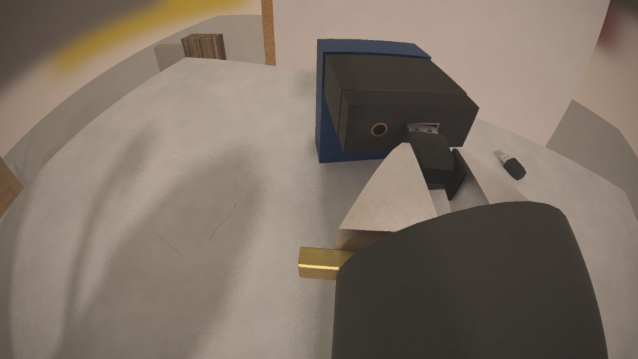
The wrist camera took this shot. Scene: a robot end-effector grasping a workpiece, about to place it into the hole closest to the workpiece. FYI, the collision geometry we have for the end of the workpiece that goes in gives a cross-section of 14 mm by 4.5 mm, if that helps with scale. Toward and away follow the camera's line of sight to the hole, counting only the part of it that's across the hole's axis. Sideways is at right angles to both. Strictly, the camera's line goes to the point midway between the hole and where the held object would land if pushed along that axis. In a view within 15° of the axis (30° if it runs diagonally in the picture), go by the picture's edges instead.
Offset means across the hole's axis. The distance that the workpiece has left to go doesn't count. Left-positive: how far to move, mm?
-2 mm

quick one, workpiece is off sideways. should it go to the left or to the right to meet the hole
to the right

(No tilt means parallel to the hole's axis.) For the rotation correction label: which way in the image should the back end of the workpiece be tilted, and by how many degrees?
Right, 9°

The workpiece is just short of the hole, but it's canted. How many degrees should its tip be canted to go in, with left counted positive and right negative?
+9°

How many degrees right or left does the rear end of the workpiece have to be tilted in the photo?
9° right.

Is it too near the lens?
Yes

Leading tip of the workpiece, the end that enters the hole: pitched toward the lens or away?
Away
